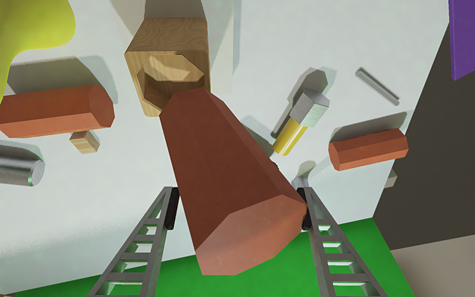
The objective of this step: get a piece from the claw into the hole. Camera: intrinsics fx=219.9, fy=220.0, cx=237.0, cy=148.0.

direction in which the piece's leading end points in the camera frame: [-0.38, -0.57, 0.73]
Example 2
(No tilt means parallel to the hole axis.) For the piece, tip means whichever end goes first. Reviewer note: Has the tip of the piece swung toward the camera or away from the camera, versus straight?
The tip has swung 13° away from the camera.
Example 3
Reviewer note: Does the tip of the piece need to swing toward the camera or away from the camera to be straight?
The tip needs to swing 13° toward the camera.
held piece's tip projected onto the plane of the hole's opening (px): (195, 103)
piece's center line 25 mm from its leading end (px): (206, 143)
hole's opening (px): (173, 87)
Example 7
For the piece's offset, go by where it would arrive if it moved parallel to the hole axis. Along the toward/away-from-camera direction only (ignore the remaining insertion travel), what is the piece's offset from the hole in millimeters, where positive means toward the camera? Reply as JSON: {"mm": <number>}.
{"mm": -9}
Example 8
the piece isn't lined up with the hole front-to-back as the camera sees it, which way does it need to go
forward, toward the camera
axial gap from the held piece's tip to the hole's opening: 16 mm
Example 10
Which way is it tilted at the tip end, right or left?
left
